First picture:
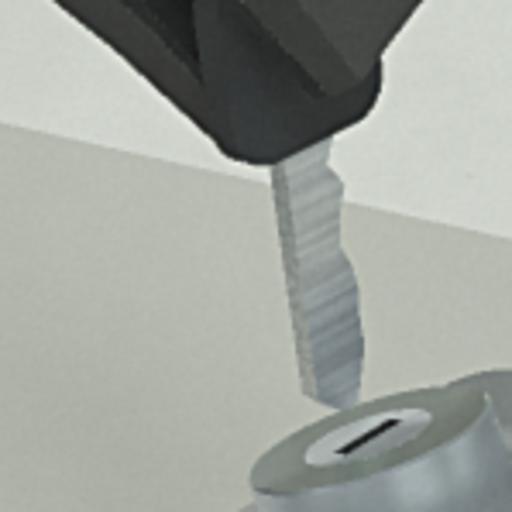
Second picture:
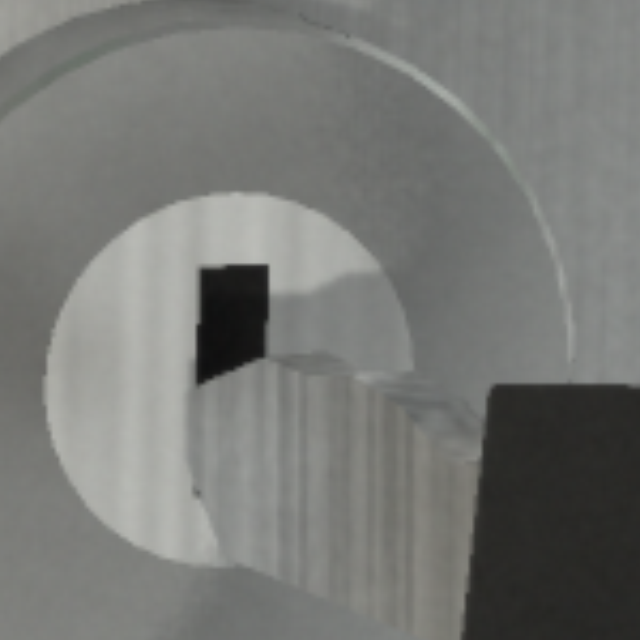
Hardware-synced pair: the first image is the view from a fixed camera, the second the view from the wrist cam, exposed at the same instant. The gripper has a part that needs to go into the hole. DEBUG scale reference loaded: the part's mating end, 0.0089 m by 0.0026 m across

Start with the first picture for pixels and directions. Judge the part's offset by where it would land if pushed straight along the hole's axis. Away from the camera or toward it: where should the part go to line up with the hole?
Toward it
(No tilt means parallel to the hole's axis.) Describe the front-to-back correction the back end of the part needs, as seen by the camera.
Leaning away from the camera
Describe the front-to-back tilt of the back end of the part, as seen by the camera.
Leaning toward the camera
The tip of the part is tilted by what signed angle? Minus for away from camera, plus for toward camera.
-11°
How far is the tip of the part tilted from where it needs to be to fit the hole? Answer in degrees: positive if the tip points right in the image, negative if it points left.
-10°
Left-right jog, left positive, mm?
-1.6 mm
